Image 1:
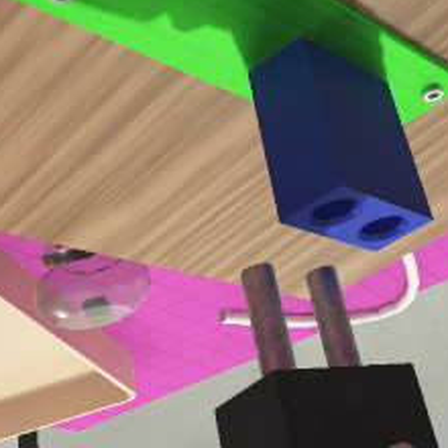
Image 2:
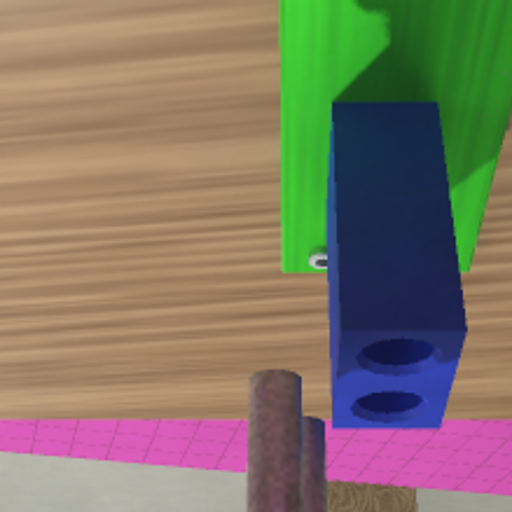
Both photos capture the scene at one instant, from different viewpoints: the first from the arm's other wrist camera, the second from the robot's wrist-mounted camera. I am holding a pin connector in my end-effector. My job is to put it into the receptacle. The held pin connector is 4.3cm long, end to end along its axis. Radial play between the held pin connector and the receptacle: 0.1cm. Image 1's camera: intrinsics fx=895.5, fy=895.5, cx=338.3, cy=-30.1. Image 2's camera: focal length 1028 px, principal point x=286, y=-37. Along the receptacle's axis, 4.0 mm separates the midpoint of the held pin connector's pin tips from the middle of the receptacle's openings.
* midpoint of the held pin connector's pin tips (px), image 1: x=289, y=271
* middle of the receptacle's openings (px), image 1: x=360, y=221
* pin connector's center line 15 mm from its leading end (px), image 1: x=315, y=377
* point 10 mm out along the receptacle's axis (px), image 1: x=378, y=286
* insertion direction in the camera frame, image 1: [-0.24, -0.74, 0.63]
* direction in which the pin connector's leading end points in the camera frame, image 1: [-0.27, -0.76, 0.60]
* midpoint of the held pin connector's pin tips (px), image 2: x=288, y=402
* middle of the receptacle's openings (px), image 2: x=394, y=383
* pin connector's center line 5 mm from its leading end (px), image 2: x=288, y=459
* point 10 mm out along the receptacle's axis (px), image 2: x=402, y=491
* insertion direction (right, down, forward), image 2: [0.00, -0.71, 0.70]
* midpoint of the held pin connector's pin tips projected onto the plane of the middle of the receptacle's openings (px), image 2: x=288, y=360
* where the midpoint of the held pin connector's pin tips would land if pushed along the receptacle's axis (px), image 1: x=283, y=245
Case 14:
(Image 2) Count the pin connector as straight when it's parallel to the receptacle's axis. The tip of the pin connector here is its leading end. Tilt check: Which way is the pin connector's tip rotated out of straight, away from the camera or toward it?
The tip is rotated 3° toward the camera.
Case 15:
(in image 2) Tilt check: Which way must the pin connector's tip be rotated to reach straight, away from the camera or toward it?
The tip must be rotated 3° away from the camera.
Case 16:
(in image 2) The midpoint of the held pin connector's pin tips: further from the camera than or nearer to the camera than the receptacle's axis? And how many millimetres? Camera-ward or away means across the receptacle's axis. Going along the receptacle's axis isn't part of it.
6.0 mm nearer
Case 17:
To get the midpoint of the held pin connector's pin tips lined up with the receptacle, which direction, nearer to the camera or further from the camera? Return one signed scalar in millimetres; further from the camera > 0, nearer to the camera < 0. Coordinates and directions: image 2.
6.0
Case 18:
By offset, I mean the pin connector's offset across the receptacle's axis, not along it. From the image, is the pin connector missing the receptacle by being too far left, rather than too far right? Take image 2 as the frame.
Yes
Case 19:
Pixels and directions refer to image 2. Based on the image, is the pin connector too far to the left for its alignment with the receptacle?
Yes
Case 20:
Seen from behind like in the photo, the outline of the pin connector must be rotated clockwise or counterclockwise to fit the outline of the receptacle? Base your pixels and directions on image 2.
clockwise
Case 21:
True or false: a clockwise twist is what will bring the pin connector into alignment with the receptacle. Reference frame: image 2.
True
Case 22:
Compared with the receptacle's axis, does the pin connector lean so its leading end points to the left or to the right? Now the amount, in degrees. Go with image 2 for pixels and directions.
0°
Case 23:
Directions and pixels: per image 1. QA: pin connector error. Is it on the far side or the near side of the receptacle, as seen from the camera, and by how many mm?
Far side, 1.3 mm
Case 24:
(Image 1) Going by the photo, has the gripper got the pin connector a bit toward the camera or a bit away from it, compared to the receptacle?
A bit away from the camera, 1.3 mm.
